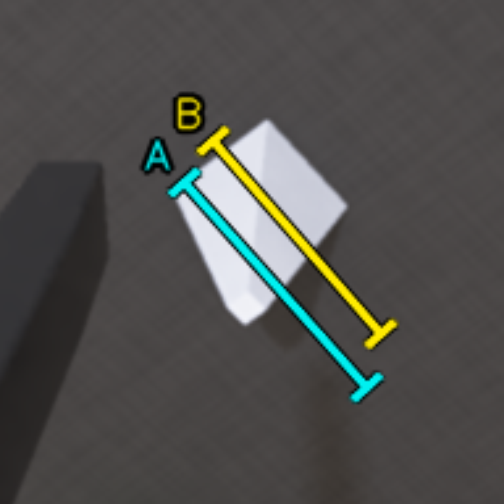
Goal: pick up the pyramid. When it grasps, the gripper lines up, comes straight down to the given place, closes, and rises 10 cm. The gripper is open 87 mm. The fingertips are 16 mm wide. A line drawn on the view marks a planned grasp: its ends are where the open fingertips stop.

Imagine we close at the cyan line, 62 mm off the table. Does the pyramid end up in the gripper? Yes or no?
No
